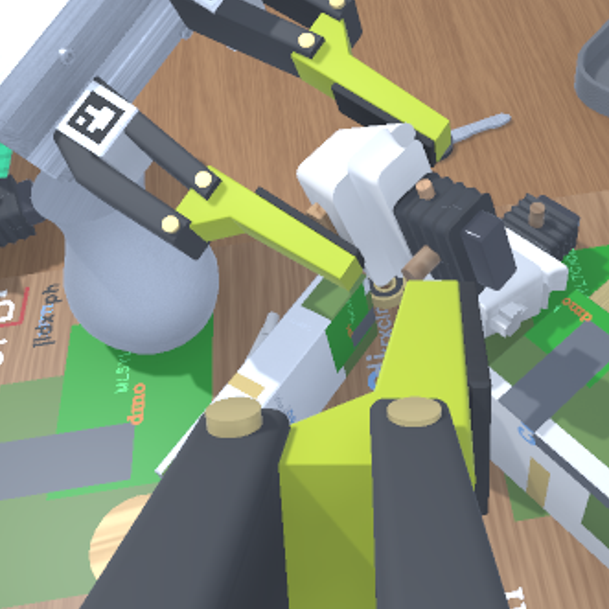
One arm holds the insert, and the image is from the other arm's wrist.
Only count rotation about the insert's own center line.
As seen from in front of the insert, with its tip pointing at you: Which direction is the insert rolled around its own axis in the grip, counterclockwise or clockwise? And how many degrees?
Clockwise, 14°
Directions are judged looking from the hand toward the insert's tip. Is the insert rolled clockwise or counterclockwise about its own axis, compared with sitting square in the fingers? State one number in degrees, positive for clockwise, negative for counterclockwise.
-14
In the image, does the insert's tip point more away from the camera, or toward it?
Toward
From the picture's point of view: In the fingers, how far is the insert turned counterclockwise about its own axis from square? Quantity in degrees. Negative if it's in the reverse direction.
-14
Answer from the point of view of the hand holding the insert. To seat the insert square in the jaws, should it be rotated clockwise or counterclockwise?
Clockwise
